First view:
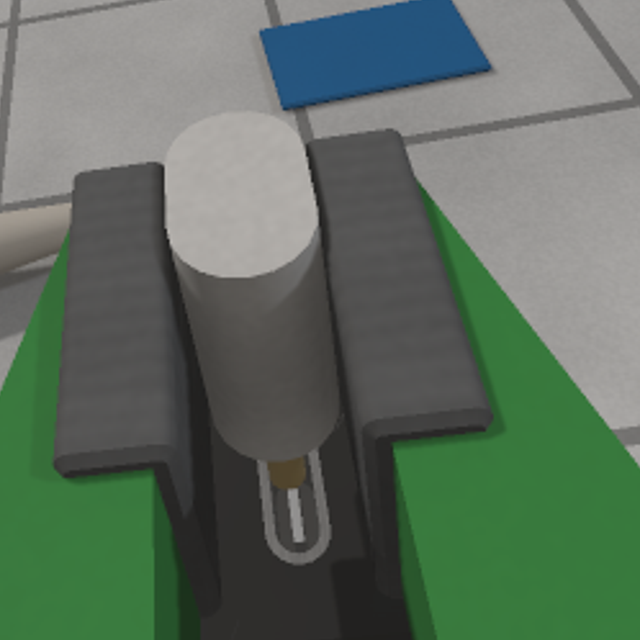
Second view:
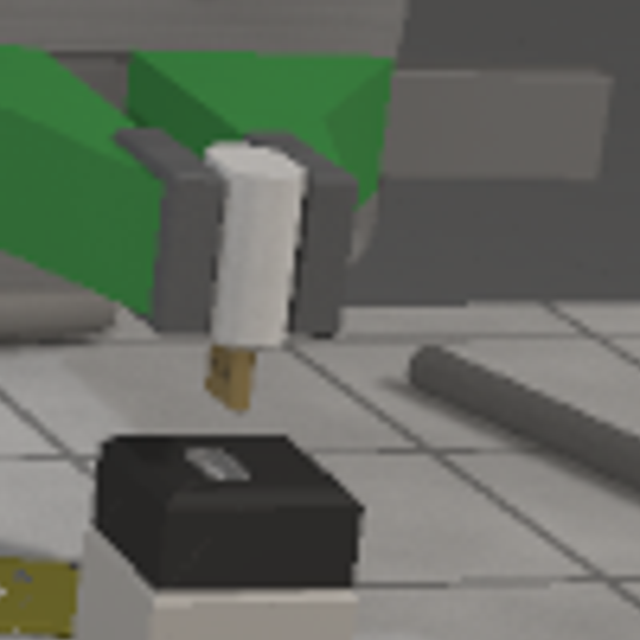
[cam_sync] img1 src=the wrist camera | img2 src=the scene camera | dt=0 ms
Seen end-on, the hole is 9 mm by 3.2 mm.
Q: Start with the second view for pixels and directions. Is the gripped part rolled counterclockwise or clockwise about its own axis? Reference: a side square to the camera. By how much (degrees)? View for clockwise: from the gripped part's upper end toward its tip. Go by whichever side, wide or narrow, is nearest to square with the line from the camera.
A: Unclear from this view: probably between 17° counterclockwise and 53° counterclockwise. I'd look again from closer, or from another side.

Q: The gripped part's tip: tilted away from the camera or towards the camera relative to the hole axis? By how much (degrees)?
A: 0°

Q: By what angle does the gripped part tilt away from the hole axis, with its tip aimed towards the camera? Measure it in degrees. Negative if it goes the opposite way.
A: 0

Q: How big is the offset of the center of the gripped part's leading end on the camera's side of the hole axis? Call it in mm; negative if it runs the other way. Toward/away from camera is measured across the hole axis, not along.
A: 0.2
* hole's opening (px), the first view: (292, 490)
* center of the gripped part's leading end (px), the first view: (282, 434)
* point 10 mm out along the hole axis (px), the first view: (278, 413)
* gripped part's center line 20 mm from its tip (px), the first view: (247, 241)
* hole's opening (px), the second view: (218, 465)
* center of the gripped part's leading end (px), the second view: (226, 400)
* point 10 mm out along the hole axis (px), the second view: (229, 370)
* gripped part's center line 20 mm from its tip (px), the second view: (249, 206)
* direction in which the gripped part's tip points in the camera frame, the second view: [-0.10, 0.90, 0.43]
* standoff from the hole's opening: 7.0 mm
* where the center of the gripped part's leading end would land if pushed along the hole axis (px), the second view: (219, 466)
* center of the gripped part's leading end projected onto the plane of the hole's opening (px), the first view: (291, 487)
